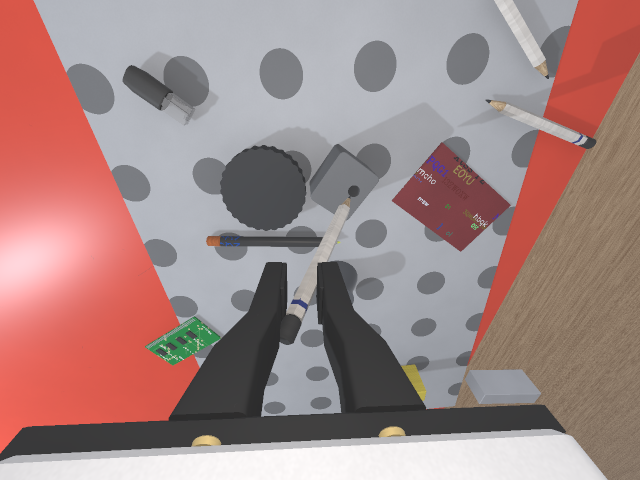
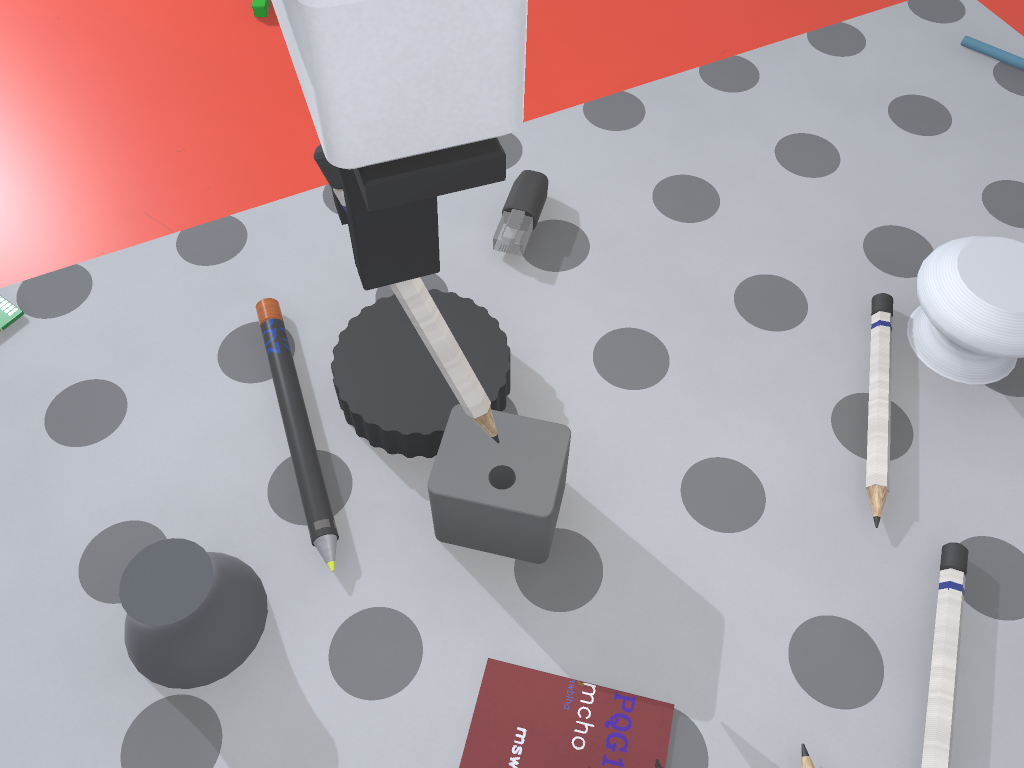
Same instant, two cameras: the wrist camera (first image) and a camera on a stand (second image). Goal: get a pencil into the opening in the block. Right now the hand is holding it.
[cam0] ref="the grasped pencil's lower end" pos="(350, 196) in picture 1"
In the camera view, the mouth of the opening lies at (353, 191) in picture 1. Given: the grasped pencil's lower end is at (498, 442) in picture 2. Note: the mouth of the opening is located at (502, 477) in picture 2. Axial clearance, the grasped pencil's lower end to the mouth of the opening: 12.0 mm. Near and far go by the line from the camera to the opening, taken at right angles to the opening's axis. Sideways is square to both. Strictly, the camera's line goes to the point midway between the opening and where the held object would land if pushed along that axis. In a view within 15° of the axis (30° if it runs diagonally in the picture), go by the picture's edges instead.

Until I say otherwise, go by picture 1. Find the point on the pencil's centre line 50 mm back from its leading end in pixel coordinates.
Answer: (323, 254)
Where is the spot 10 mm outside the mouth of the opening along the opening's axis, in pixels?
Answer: (356, 196)
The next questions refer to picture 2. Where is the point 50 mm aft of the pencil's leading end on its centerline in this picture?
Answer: (418, 304)
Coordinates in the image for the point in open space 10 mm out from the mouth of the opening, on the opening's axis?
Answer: (502, 460)
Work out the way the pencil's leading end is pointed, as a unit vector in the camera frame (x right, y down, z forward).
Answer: [0.38, 0.71, 0.59]
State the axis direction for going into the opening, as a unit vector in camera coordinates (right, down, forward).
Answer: [-0.01, 0.56, 0.83]
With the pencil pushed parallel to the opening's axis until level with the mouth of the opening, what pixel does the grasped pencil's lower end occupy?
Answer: (498, 463)
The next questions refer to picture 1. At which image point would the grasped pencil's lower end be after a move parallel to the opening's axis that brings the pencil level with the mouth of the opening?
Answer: (347, 190)
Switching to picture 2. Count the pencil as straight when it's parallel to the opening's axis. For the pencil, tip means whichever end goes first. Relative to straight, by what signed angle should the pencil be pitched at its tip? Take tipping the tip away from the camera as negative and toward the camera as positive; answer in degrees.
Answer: -17°
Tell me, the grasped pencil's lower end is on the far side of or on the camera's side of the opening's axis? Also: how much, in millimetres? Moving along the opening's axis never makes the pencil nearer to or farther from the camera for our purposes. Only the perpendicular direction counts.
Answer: far side, 4 mm
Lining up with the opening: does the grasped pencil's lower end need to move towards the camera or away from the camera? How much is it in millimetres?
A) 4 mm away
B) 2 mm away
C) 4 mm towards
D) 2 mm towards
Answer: C
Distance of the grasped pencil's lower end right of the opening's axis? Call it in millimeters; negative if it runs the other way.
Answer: -1
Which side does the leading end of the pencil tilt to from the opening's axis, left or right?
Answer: right
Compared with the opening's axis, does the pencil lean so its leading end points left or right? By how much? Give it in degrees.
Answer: right, 23°
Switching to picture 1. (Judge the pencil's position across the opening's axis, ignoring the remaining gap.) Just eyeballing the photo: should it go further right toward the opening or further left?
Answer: It should go further right.
